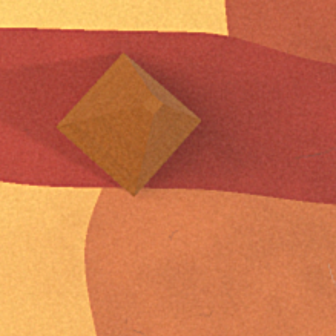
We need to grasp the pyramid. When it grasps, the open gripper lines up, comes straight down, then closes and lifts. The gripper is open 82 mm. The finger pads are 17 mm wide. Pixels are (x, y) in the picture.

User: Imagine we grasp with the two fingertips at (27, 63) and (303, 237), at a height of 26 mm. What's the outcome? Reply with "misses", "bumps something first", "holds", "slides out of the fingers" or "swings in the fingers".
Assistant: holds
